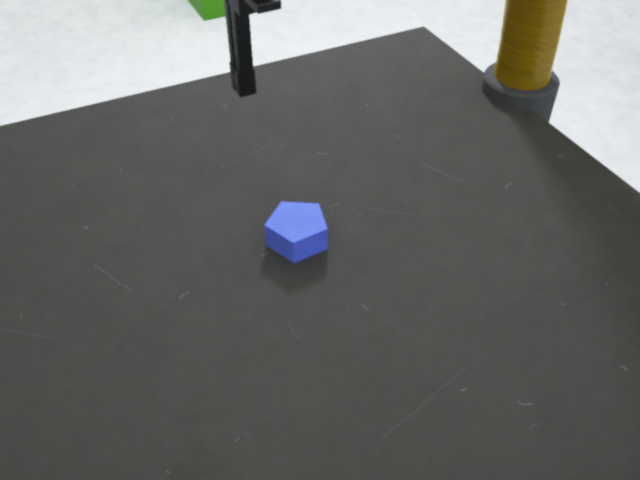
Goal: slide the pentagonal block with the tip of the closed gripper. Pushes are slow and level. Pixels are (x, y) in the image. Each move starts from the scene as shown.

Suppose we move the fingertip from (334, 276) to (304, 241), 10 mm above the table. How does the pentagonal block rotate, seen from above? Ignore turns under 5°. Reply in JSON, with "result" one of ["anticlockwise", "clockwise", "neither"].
{"result": "neither"}

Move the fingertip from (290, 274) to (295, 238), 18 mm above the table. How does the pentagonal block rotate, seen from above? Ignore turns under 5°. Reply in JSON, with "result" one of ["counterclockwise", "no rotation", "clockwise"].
{"result": "no rotation"}

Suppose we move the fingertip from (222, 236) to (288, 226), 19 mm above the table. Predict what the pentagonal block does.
It slides along with almost no turn.
